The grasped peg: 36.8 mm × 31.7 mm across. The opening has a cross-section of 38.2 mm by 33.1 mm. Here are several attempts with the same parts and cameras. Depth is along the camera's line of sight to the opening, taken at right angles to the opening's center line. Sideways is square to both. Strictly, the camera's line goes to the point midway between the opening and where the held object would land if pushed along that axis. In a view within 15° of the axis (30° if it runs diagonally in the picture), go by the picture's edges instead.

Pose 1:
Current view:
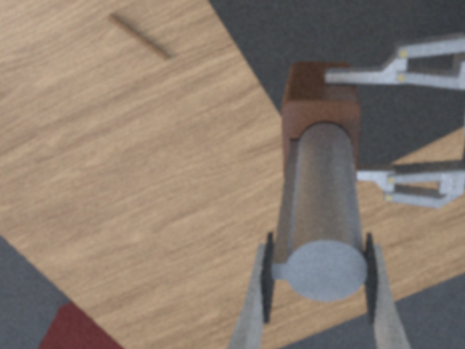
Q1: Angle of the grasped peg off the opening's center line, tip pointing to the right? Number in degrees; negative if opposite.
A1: 0.0
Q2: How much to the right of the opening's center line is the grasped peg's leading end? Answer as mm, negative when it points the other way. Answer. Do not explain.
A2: 0.0
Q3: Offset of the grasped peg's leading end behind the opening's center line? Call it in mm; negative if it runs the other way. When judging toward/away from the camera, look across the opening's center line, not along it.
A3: 0.0
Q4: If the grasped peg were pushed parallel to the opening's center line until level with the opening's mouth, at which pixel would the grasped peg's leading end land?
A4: [324, 145]

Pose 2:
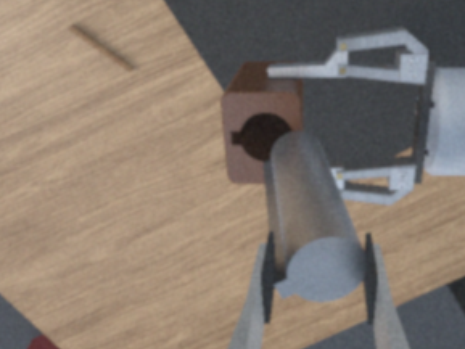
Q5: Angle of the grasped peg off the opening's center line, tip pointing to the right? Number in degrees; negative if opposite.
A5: -8.0
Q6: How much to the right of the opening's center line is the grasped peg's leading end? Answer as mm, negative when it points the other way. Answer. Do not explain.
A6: 19.8
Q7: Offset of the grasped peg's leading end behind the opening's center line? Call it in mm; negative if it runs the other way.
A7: 6.3
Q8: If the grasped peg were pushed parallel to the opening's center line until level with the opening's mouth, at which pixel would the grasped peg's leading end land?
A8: [297, 151]

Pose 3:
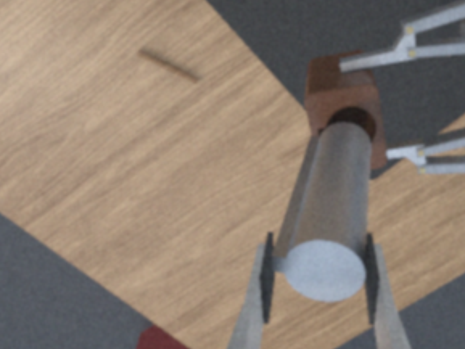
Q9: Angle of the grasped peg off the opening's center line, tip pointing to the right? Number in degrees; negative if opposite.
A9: 7.0
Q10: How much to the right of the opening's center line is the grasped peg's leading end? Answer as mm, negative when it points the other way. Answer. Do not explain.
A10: -5.3
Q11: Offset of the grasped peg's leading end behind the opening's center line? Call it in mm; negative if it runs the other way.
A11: 0.4
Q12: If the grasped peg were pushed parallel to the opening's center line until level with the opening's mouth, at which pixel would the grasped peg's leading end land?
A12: [343, 131]

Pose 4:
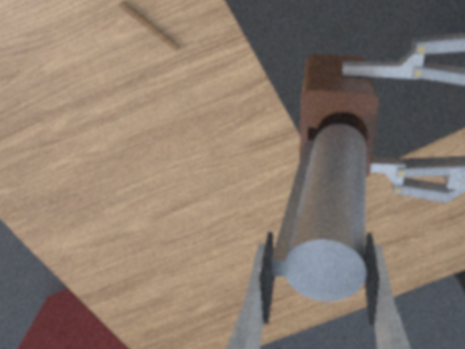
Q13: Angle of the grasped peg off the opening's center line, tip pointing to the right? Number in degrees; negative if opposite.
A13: 5.2
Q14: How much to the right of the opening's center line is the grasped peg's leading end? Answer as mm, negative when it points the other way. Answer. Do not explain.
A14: -1.8
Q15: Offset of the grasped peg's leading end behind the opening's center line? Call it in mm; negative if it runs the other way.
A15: 2.8
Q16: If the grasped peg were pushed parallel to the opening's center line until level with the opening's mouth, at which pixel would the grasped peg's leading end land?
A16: [339, 139]

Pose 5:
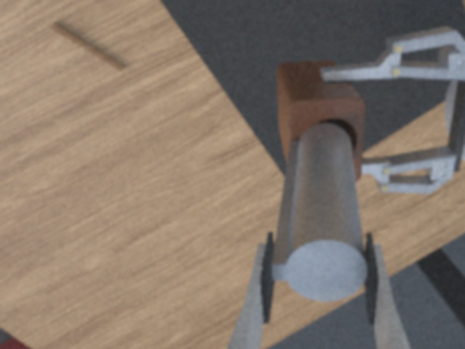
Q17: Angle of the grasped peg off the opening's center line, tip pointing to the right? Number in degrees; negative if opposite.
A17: 10.0
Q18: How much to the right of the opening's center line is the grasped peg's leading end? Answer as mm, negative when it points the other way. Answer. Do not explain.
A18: -4.8
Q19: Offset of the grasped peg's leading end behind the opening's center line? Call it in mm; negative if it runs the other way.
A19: -2.3
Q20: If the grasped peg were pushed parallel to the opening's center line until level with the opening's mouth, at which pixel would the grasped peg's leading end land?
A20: [323, 142]

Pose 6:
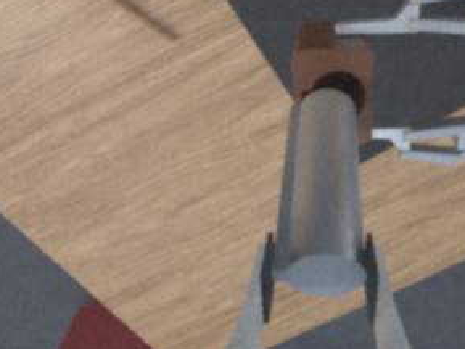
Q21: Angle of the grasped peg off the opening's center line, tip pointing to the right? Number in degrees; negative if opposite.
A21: 1.8
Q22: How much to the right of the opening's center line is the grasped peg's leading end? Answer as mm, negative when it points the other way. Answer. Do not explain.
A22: -6.6
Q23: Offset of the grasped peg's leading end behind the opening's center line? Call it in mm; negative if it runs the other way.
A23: 3.8
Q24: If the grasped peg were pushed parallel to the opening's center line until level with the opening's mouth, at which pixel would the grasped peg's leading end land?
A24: [327, 104]

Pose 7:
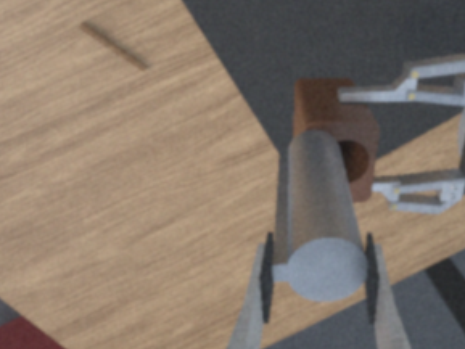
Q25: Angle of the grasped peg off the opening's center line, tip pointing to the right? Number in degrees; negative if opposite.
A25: 2.7
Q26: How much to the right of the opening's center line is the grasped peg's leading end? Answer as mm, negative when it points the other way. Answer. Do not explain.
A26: -16.4
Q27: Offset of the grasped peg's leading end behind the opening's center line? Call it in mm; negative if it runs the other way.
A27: -15.2
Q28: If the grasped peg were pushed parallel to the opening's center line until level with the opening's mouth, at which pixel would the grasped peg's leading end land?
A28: [313, 150]

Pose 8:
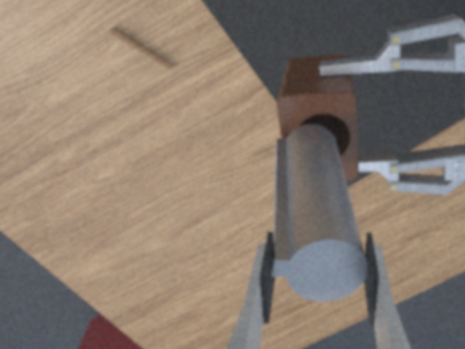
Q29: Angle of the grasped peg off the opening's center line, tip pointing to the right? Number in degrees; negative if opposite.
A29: -5.3
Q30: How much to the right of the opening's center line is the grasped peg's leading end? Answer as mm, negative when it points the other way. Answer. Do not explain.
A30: -7.7
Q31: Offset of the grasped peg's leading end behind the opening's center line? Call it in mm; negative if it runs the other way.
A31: 5.1
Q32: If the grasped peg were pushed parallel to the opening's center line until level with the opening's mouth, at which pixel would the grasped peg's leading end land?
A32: [310, 145]
